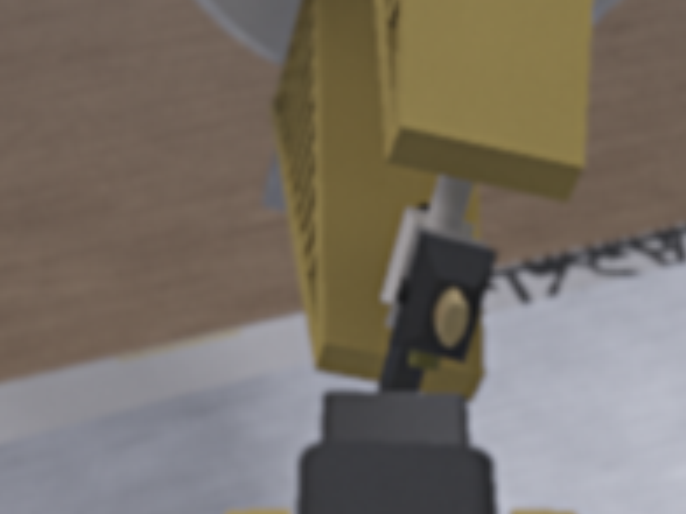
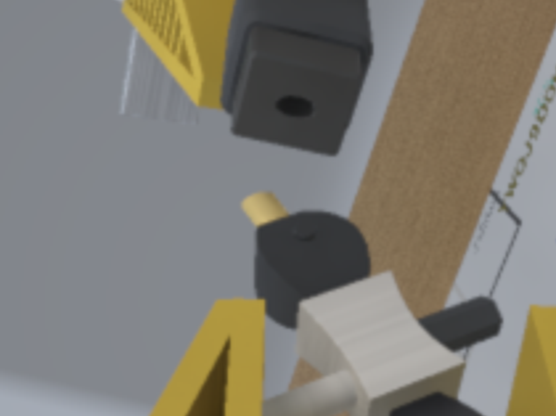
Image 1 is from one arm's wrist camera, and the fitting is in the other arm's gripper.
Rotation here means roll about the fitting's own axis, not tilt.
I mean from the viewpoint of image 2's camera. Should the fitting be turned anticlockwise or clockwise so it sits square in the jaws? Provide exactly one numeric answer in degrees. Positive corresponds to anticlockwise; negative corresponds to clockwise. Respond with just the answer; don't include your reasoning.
1.8
